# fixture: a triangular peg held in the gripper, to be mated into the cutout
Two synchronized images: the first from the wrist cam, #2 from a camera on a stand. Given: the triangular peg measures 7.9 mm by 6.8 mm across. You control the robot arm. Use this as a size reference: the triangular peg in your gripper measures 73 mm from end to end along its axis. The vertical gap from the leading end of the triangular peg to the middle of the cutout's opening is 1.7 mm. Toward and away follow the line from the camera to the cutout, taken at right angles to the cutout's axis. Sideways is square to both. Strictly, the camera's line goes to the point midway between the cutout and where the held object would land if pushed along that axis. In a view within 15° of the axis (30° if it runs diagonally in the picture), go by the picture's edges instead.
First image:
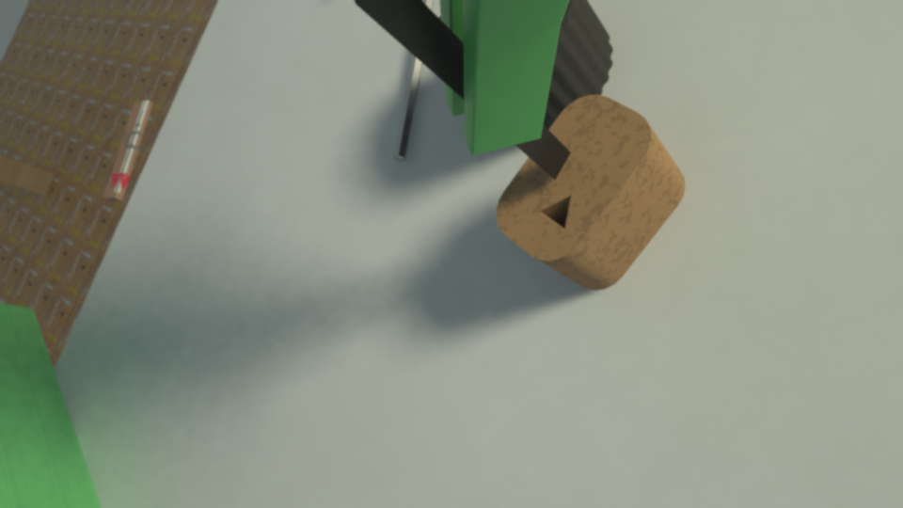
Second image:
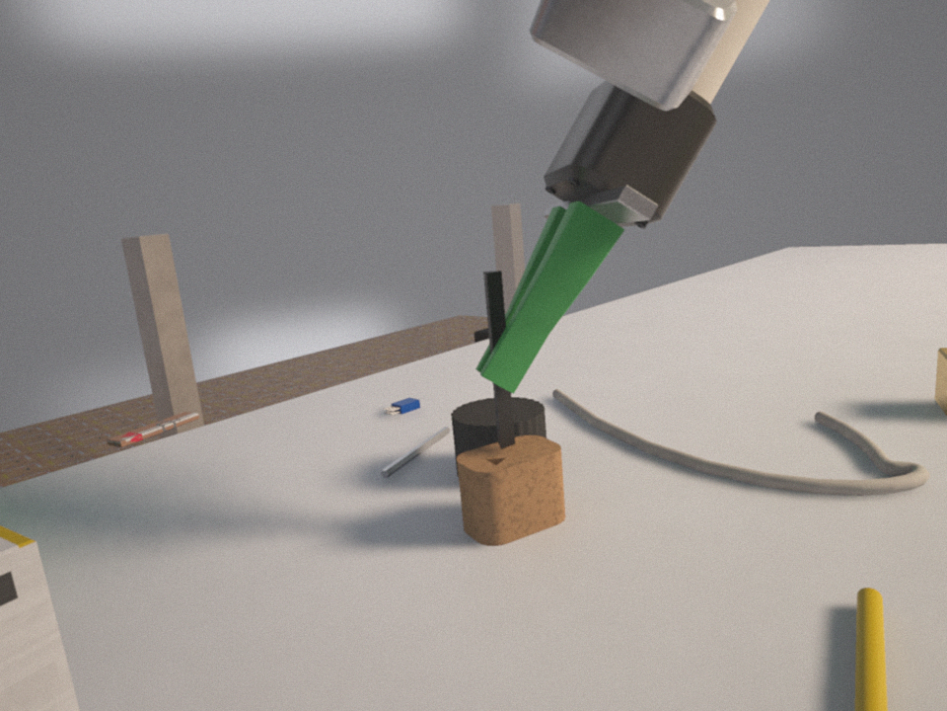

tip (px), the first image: [556, 163]
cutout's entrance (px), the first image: [558, 211]
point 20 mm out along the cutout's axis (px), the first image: [520, 181]
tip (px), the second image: [504, 445]
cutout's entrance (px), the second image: [496, 460]
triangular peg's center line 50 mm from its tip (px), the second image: [495, 329]
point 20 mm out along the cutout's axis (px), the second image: [491, 413]
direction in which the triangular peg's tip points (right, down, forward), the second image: [0.09, 0.97, 0.22]
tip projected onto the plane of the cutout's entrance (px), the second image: [505, 449]
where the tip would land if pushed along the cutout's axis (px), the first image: [559, 166]

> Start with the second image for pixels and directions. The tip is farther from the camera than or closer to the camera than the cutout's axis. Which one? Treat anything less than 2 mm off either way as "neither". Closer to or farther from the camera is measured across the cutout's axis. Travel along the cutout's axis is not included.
farther

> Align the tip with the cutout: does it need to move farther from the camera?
no

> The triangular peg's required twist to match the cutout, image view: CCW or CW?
CCW

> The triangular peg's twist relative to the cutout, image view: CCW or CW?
CW

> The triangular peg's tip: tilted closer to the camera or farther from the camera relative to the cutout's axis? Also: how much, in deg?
0°

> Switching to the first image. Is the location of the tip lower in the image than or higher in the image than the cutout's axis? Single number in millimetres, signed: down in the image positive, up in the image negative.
-8.5

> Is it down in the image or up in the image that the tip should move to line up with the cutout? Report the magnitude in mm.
down, 8.5 mm

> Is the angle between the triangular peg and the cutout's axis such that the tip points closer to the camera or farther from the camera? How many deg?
0°
